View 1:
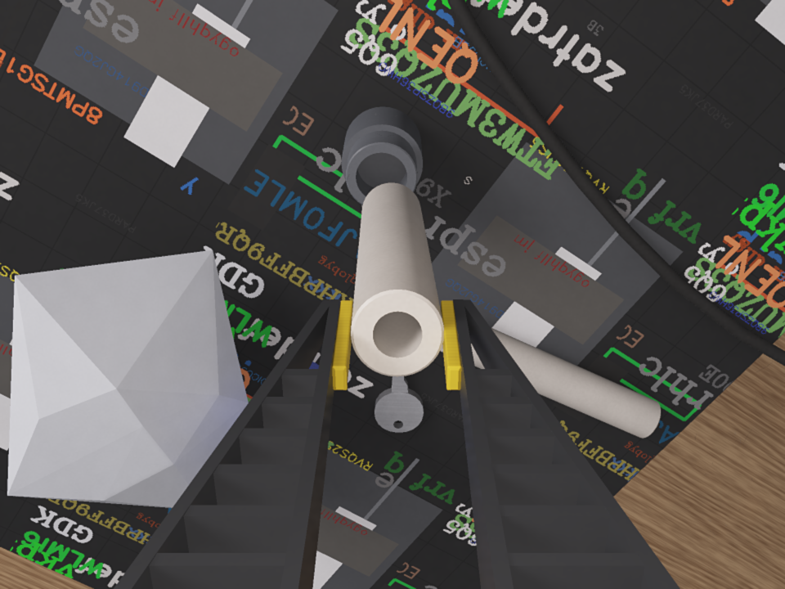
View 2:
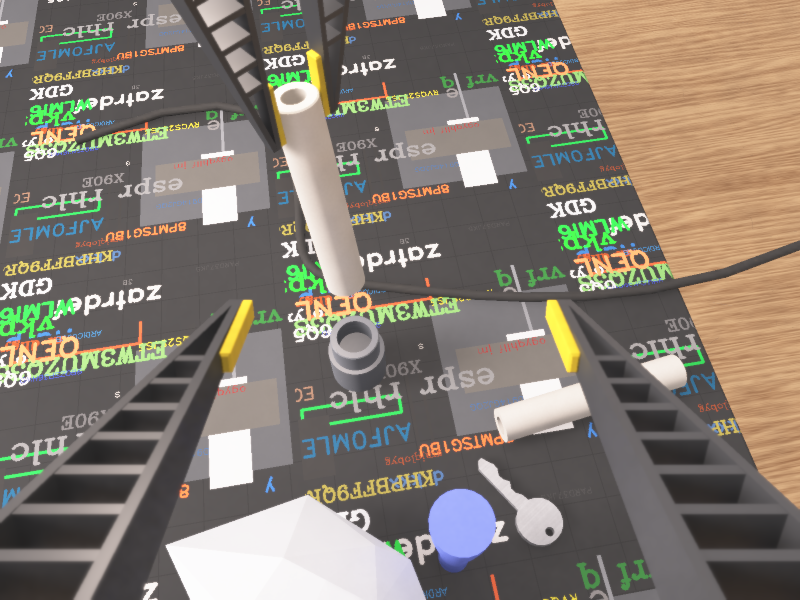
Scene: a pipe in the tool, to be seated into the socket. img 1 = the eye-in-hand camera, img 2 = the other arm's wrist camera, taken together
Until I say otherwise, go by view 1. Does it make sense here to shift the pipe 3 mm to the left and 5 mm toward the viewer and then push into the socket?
No. That move goes the wrong way. Swing the pipe's tail end 9 degrees away from the viewer, pivoting on its tip. Move the pipe 3 mm to the left and 5 mm away from the viewer. Then push it straight in.
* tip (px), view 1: [391, 211]
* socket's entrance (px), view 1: [381, 177]
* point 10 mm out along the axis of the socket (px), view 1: [381, 188]
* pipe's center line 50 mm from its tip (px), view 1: [394, 265]
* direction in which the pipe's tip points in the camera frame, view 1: [-0.02, -0.33, 0.94]
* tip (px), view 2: [345, 281]
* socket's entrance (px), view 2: [354, 336]
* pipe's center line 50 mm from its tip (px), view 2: [320, 193]
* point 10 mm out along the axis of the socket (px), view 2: [352, 326]
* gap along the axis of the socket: 39 mm
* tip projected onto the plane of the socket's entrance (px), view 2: [353, 326]
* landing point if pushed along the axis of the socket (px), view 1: [392, 164]
